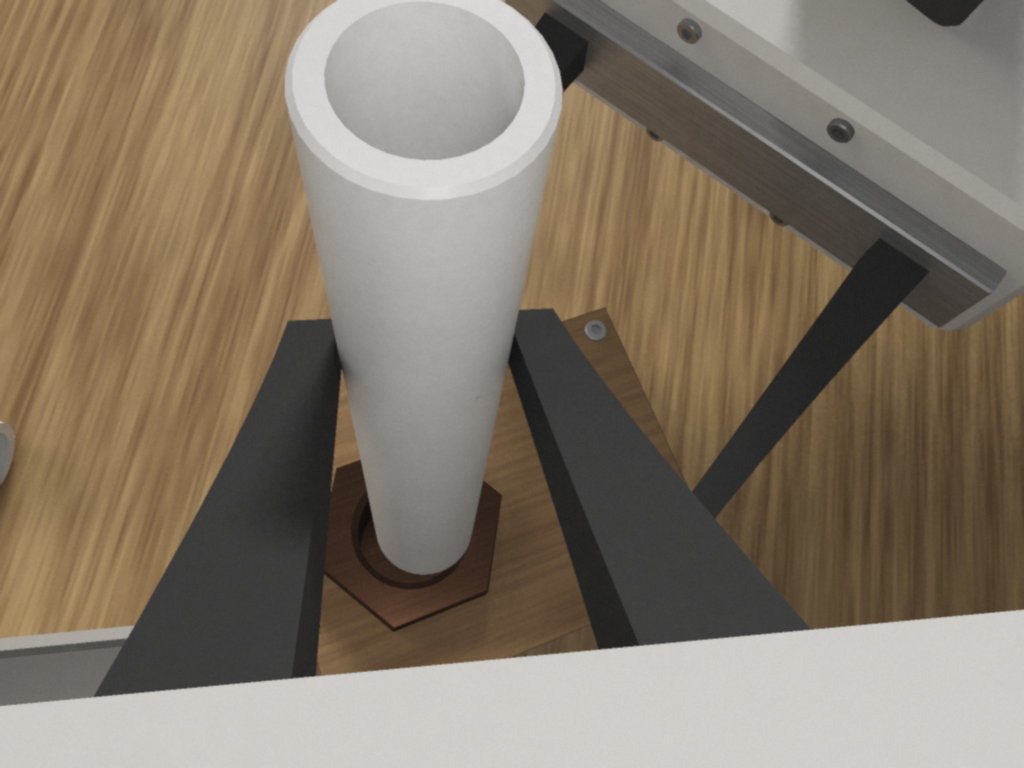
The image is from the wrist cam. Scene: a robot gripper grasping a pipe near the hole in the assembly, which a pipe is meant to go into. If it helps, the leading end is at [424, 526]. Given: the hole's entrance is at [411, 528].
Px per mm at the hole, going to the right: 4.6
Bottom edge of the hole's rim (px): [409, 582]
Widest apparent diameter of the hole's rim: 106 px
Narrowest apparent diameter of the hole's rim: 104 px
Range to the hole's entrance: 20.1 cm
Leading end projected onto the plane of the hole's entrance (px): [419, 546]
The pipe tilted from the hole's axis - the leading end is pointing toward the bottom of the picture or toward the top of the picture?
Down
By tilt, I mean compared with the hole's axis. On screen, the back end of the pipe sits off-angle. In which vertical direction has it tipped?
Up
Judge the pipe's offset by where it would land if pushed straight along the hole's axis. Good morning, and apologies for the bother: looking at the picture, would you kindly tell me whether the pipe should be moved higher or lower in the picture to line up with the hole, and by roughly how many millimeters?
Higher, by 3.8 mm
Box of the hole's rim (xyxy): [358, 477, 464, 582]
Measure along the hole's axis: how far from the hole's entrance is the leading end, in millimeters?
Can't tell exactly from nearly end-on: probably 11 to 32 mm. A look from the side would help.
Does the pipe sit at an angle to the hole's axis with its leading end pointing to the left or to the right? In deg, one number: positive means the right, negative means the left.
+2
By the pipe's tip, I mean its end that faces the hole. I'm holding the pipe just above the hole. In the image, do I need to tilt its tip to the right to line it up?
No
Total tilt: 4 deg
